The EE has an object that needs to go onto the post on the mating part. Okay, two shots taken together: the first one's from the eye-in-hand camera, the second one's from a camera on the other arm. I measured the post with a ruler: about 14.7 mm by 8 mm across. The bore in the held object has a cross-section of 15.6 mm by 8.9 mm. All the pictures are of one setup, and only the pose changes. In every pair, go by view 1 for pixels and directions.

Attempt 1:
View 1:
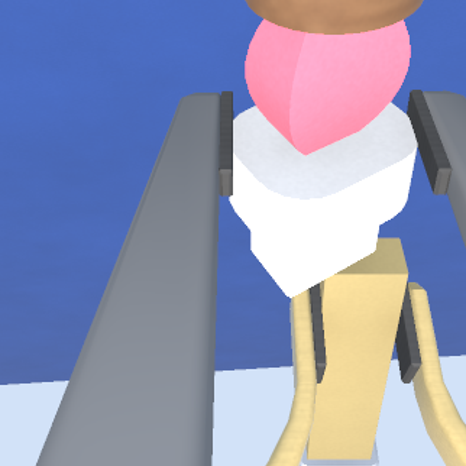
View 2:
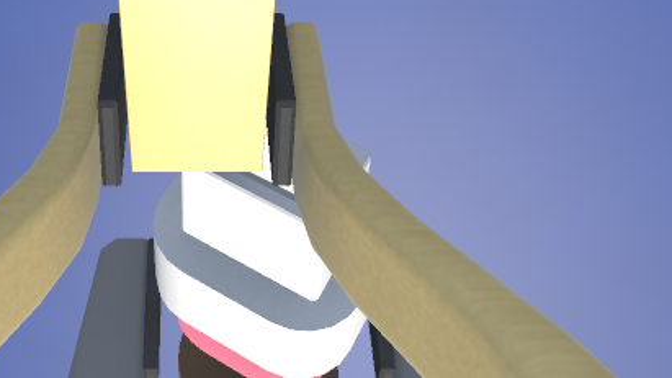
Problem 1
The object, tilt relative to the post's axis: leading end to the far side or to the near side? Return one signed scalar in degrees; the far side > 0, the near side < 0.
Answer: 1
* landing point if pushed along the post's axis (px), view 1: (312, 257)

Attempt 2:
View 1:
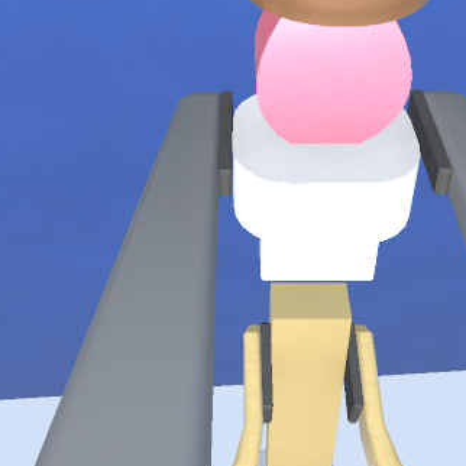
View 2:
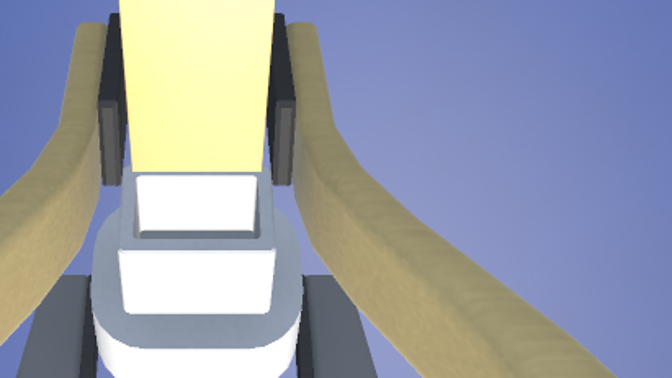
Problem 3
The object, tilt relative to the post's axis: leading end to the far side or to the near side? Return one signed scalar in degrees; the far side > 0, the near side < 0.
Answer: 0
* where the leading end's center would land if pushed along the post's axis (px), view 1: (310, 300)
